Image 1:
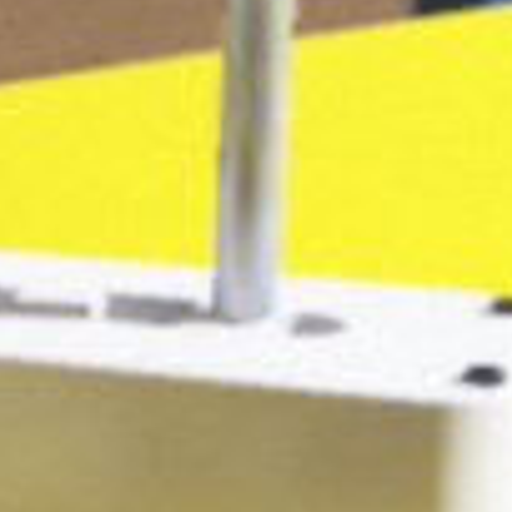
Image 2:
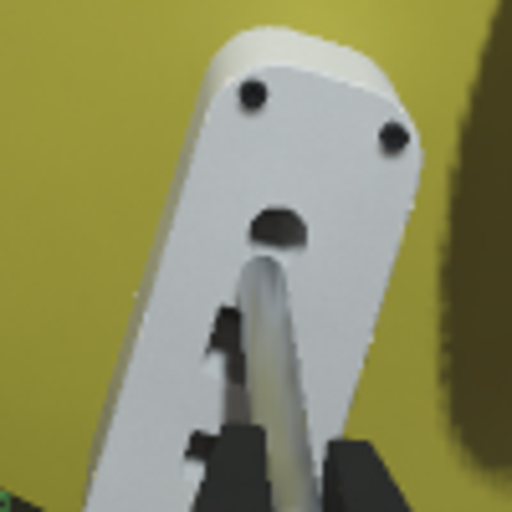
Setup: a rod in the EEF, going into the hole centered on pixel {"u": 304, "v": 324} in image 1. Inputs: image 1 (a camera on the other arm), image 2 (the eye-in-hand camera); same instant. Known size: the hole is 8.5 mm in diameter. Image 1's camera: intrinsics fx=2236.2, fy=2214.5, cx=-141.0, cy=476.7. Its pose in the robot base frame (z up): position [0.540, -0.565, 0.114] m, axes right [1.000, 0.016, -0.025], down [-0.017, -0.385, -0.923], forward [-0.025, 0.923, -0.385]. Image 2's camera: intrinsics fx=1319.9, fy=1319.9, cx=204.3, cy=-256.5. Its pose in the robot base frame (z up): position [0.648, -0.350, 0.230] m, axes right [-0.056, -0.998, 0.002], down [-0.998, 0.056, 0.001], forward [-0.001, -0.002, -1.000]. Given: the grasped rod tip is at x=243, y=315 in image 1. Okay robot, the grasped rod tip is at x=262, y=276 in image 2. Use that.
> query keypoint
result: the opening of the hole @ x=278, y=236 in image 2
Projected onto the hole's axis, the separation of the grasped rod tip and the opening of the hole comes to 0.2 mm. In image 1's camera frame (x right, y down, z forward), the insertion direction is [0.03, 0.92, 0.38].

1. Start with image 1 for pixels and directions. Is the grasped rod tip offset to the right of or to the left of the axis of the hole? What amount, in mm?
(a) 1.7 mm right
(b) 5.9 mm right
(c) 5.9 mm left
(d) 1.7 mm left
c

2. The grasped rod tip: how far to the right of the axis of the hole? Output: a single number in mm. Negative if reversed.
-5.9

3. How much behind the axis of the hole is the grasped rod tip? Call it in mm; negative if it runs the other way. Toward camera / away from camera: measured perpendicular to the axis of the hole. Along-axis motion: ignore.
1.6

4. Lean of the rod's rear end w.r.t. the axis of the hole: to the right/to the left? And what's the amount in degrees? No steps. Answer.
0°

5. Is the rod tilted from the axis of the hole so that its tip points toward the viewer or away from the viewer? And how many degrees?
0°
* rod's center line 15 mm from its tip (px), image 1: x=250, y=168
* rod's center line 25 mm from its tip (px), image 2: x=271, y=359
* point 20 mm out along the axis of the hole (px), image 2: x=287, y=295
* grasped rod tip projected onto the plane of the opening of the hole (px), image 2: x=262, y=276
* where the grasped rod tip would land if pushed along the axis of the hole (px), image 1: x=243, y=317
